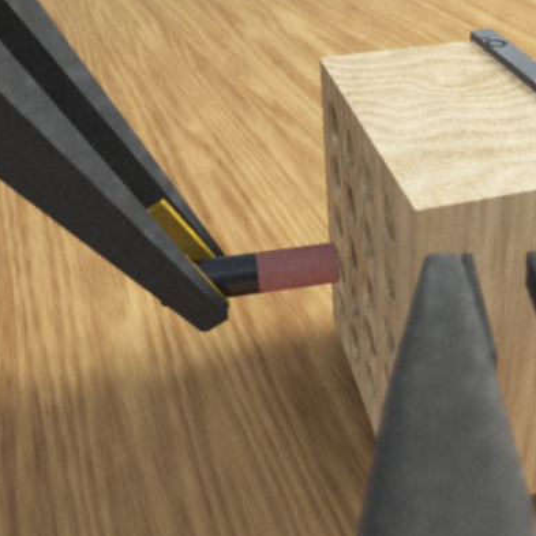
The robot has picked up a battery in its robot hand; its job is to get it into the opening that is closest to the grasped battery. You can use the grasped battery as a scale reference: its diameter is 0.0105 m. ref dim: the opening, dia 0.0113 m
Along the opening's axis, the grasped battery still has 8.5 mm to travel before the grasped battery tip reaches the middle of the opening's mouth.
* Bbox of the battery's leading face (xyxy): [333, 242, 339, 281]
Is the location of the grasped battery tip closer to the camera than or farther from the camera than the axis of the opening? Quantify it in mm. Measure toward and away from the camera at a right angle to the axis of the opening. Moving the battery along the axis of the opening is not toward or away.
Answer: Farther, 2 mm
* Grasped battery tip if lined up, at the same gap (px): (334, 244)
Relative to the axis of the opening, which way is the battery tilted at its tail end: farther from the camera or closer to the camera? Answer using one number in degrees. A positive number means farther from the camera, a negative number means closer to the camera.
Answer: 5
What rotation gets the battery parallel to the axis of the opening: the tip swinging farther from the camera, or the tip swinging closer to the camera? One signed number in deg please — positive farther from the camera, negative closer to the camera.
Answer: 5
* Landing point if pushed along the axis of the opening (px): (368, 256)
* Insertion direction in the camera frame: [0.95, -0.15, 0.26]
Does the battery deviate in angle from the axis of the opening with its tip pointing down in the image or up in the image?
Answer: Down
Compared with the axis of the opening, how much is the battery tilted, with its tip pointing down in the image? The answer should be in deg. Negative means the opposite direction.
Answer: 3
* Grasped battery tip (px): (336, 262)
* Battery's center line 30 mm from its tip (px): (217, 278)
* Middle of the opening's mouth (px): (366, 238)
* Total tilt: 5°
